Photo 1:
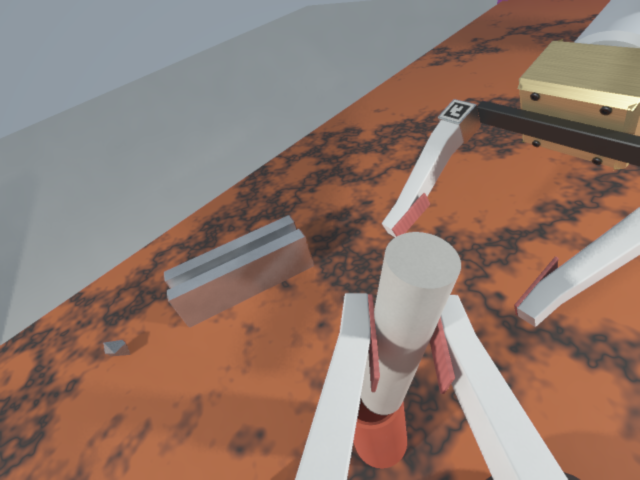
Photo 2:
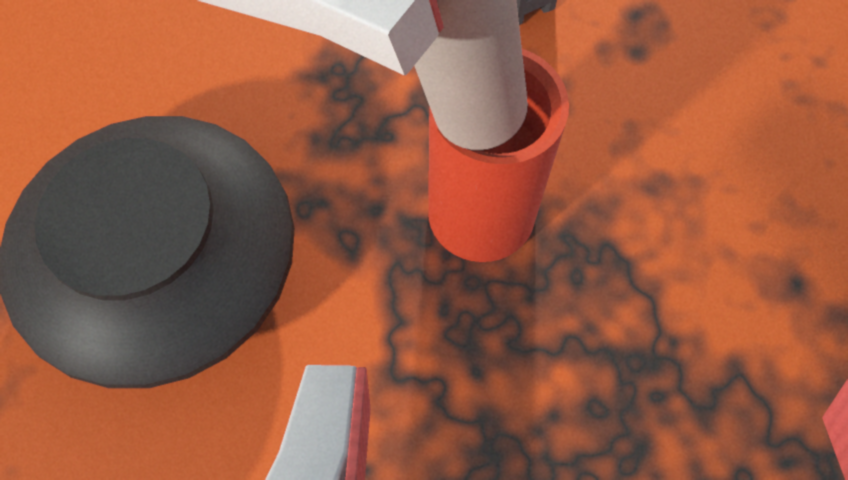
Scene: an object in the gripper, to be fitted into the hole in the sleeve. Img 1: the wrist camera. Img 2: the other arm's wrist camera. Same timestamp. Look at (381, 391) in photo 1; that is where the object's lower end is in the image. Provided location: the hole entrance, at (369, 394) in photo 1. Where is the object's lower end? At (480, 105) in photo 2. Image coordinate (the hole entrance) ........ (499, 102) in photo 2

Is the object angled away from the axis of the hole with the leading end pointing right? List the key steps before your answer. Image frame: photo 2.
Leading end at (480, 105)
30 mm back along its center line: (462, 34)
If it were straight, that would be at (490, 17)
The difference has a component of 24.9 px left
At about 5.49 px/mm, that's 24.9 / 5.49 = 4.5 mm
Its back end leans asin(4.5 / 30) = 9° that way, so its leading end points right
So: yes

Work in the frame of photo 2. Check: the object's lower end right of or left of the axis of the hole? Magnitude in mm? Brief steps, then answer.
Leading end at (480, 105), hole at (499, 102)
Gap along the axis ≈ 5.0 mm
Pushed straight in, it lands at (478, 118)
Its miss has a component of 18.1 px left
Scale that way ≈ 4.46 px/mm
Offset = 18.1 / 4.46 = 4.1 mm
So: left, 4.1 mm

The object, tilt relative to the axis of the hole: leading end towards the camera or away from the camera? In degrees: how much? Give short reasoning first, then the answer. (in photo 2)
Leading end at (480, 105)
30 mm back along its center line: (462, 34)
If it were straight, that would be at (490, 17)
The difference has a component of 18.2 px towards the camera
At about 4.51 px/mm, that's 18.2 / 4.51 = 4.0 mm
Its back end leans asin(4.0 / 30) = 8° that way, so its leading end points away from the camera
So: away, 8 deg

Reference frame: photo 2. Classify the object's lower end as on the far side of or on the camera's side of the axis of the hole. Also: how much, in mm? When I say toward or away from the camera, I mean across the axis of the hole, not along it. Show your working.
Photo 2: leading end at (480, 105), hole at (499, 102)
Photo 1: leading end at (381, 391), hole at (369, 394)
Let g be the gap along the axis, d the offset away from photo 2's camera, and s the offset to the right in photo 2
s ≈ -4.1 mm
In photo 2 it looks -1.3 mm out along the axis: 0.54 g + 0.84 d + 0.02 s = -1.3
In photo 1 it looks 0.1 mm out along the axis: 0.41 g - 0.32 d + 0.85 s = 0.1
Solving: g = 5.1 mm, d = -4.7 mm
So: camera's side, 4.7 mm

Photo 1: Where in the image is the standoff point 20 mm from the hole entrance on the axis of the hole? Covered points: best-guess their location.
(364, 375)

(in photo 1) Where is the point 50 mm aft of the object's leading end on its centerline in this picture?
(397, 339)

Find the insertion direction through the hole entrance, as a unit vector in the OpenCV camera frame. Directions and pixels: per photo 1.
[0.20, 0.73, 0.66]

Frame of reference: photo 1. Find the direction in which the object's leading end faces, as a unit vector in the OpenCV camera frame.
[0.01, 0.69, 0.72]

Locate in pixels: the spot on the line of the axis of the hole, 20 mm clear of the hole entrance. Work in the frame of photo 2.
(507, 48)

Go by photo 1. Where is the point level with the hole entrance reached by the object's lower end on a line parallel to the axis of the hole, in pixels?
(382, 396)

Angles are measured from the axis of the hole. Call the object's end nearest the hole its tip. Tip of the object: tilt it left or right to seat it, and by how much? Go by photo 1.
Right by 11°

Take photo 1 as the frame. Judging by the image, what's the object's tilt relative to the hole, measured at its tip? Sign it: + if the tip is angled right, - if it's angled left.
-11°
